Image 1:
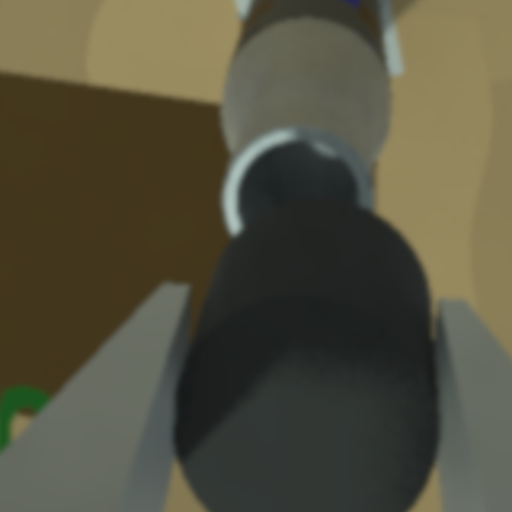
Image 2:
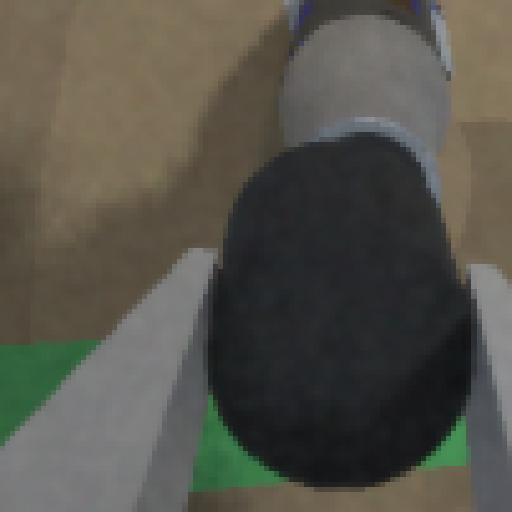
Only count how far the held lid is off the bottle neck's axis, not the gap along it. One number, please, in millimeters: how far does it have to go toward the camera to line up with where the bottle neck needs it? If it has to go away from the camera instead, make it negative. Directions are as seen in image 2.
-2 mm

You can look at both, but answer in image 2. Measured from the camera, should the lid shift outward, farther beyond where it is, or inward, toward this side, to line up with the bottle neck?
Outward

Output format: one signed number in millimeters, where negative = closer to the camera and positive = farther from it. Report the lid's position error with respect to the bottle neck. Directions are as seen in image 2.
-2

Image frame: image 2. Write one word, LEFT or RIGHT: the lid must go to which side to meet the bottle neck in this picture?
RIGHT

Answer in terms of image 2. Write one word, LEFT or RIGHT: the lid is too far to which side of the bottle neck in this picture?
LEFT

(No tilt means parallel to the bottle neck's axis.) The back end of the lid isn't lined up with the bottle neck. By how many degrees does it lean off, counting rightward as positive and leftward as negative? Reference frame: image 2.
+2.0°

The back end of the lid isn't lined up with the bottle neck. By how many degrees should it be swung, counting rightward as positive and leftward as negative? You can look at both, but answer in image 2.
-2.0°

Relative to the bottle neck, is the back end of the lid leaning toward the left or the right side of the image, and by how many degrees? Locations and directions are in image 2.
Toward the right side, 2.0 degrees
